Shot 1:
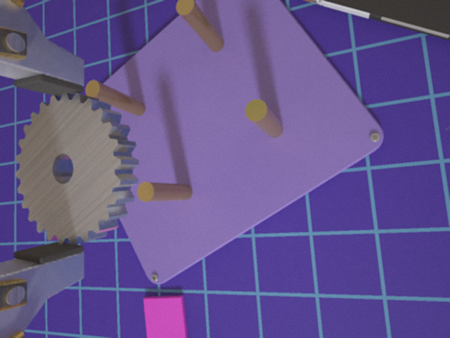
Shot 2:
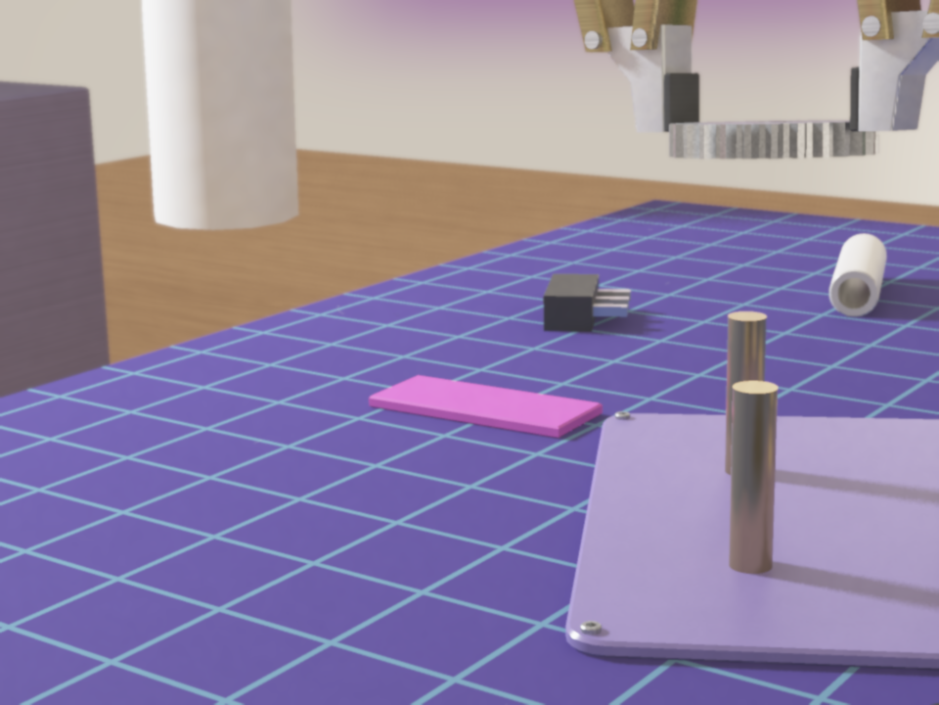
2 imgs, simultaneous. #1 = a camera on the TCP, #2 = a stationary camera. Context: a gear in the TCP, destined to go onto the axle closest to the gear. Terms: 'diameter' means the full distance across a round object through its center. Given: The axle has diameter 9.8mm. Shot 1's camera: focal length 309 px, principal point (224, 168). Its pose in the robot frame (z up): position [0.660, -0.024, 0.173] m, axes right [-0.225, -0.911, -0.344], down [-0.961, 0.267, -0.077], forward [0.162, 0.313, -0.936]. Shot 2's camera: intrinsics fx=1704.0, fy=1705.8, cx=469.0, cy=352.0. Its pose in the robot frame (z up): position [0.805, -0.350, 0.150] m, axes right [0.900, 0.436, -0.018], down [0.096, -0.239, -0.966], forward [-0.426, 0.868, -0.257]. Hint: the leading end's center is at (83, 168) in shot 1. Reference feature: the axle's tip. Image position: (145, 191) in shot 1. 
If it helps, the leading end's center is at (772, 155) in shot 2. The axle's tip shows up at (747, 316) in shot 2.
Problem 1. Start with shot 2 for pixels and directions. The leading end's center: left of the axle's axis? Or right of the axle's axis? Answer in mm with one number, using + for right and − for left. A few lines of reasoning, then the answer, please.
Leading end at (772, 155), axle at (747, 316)
Gap along the axis ≈ 42.3 mm
Pushed straight on, it lands at (768, 322)
Its miss has a component of 21.2 px right
Scale that way ≈ 4.0 px/mm
Offset = 21.2 / 4.0 = 5.3 mm
Answer: 5.3
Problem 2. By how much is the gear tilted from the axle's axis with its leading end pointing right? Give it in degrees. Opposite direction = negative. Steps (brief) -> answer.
Leading end at (772, 155)
10 mm back along its center line: (773, 113)
If it were straight, that would be at (774, 114)
The difference has a component of 0.9 px left
At about 4.16 px/mm, that's 0.9 / 4.16 = 0.2 mm
Its rear end leans asin(0.2 / 10) = 1° that way, so its leading end points right
Answer: 1
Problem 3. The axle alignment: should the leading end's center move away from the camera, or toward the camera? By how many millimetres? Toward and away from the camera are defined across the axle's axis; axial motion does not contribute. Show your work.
Shot 2: leading end at (772, 155), axle at (747, 316)
Shot 1: leading end at (83, 168), axle at (145, 191)
Let g be the gap along the axis, d the offset away from shot 2's camera, and s the offset to the right in shot 2
s ≈ 5.3 mm
In shot 2 it looks 39.6 mm out along the axis: 0.97 g + 0.24 d = 39.6
In shot 1 it looks 21.8 mm out along the axis: 0.57 g + 0.71 d + 0.42 s = 21.8
Solving: g = 42.4 mm, d = -6.5 mm
Answer: Away, 6.5 mm
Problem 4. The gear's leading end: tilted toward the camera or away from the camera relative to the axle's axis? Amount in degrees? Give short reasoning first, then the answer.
If it were straight, the gear would be seen about 82° from end-on
It's seen about 88° from end-on
Its rear end leans 88 - 82 = 6° away from the camera, so its leading end points toward the camera
Answer: Toward, 6°
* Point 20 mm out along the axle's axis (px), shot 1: (117, 191)
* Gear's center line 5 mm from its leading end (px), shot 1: (70, 168)
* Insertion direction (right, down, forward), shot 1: [0.34, 0.08, 0.94]
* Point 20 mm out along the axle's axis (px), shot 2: (749, 239)
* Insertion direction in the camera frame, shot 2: [0.02, 0.97, 0.26]
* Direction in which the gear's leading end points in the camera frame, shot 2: [0.02, 0.99, 0.15]
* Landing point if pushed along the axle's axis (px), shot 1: (150, 175)
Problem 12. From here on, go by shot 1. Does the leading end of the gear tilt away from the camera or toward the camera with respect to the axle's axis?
Toward
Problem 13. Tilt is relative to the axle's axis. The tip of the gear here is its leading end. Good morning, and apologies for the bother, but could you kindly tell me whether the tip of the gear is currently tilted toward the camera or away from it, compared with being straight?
Toward
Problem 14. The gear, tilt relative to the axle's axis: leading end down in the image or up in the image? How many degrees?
Up, 5°
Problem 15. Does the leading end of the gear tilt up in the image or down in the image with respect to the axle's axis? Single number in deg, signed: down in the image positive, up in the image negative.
-5
